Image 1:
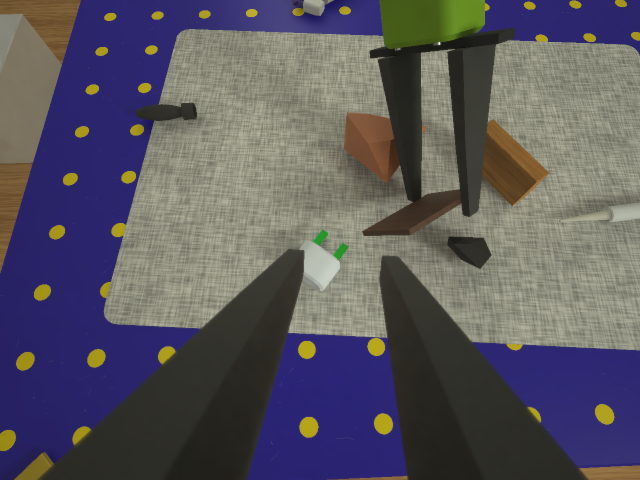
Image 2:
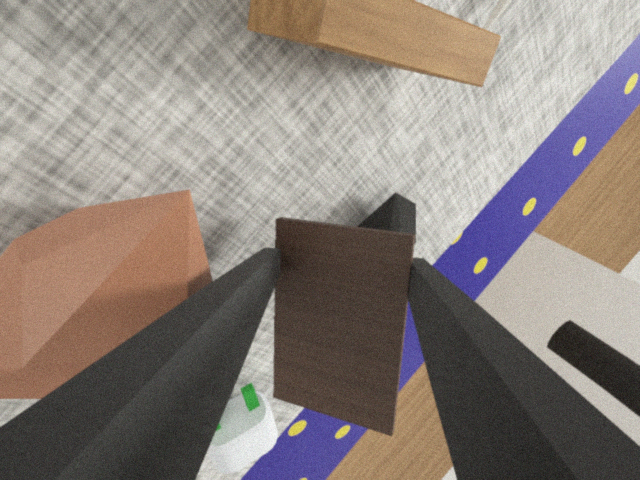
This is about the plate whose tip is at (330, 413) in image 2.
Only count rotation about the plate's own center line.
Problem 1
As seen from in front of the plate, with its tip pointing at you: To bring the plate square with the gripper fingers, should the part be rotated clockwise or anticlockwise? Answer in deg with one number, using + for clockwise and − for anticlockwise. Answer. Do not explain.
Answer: 18.3
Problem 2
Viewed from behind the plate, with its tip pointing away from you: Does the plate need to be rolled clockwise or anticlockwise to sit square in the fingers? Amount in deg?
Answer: Anticlockwise, 18.3°
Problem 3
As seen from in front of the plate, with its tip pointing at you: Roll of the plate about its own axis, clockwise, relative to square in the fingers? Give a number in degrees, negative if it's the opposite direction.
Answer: -18.3
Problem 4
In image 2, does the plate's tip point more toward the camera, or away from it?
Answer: Away
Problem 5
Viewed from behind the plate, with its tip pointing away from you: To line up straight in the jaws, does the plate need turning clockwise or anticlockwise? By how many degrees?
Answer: Anticlockwise, 18.3°
